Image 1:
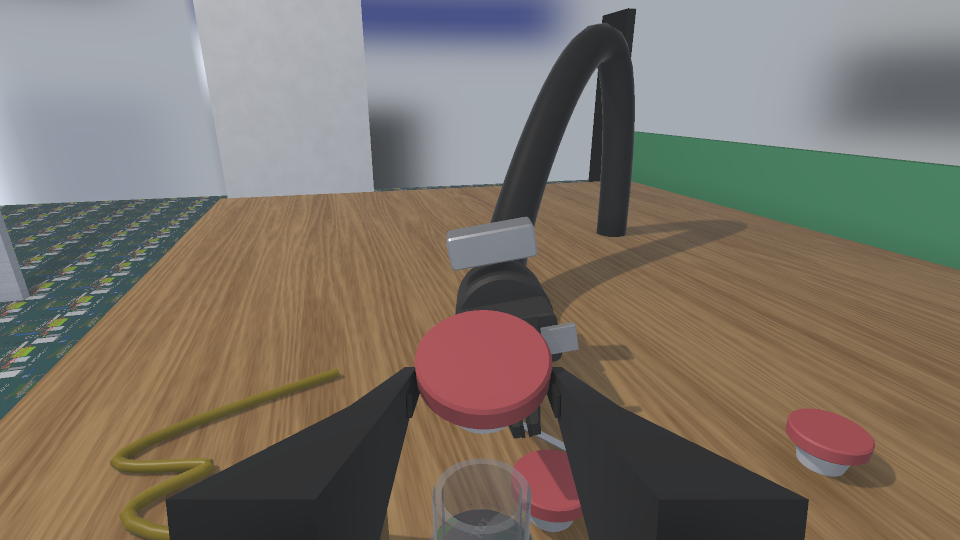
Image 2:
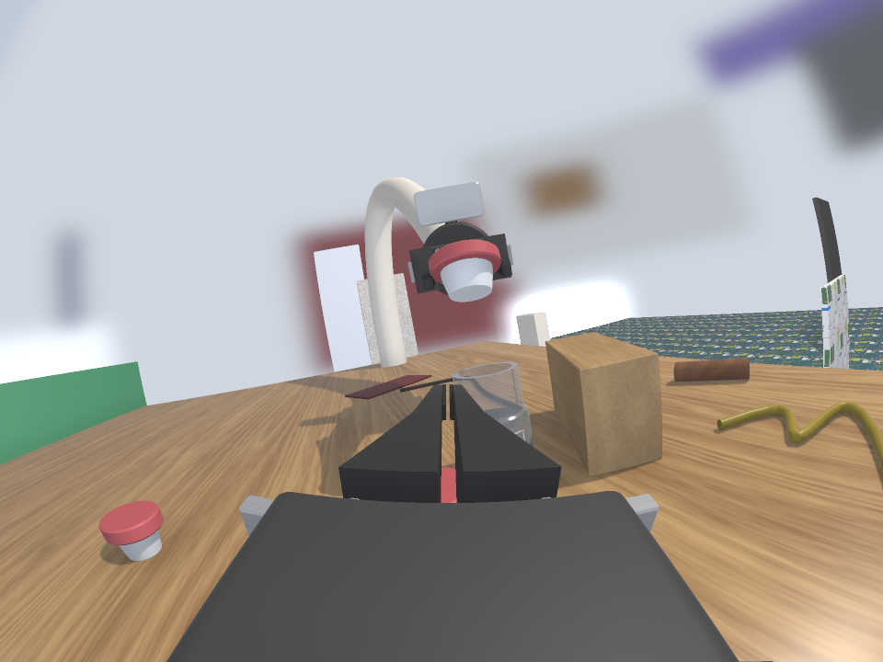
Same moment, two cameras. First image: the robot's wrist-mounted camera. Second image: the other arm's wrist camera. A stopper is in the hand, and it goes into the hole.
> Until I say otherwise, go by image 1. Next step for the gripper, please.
Tilt the stopper's back end 19° to the far side, pivoting on its bottom. Shift the stopper 4.1 mm to the far side. Then guide it straight in.
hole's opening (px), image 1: (482, 492)
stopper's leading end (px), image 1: (483, 401)
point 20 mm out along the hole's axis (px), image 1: (482, 448)
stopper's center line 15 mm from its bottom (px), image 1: (483, 372)
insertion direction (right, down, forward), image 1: [-0.01, 0.94, 0.35]
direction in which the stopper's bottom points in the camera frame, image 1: [0.00, 0.78, 0.63]
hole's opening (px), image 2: (484, 369)
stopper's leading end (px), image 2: (470, 293)
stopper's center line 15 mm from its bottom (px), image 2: (466, 269)
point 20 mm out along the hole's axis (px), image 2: (478, 333)
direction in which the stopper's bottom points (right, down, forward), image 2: [0.15, 0.94, -0.29]
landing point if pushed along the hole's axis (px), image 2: (484, 368)
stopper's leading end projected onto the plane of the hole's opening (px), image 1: (482, 501)

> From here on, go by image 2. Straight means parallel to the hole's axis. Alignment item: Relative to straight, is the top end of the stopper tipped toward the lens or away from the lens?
The top end is tipped 19° away from the lens.

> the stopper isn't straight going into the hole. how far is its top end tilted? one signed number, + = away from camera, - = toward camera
+19°
